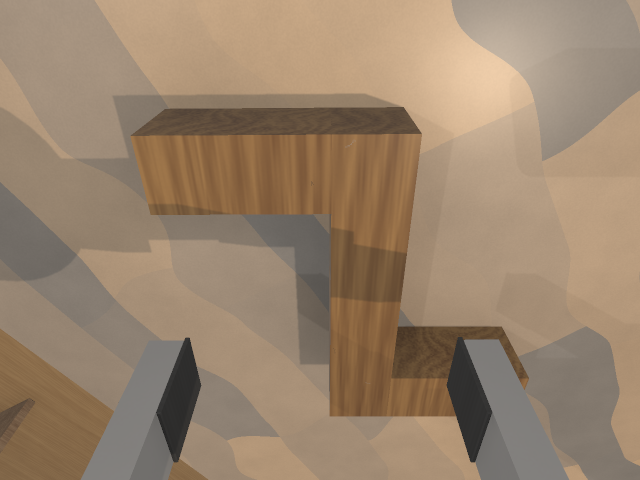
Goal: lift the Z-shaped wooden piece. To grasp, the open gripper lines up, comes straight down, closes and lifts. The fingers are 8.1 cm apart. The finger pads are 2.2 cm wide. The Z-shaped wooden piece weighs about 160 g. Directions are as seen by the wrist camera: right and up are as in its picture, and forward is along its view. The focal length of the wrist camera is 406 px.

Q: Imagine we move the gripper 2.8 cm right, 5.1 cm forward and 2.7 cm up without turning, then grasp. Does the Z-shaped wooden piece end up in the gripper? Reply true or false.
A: true

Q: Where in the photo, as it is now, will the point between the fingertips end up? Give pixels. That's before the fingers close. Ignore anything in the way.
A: (386, 266)

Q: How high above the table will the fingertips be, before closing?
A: 1.5 cm
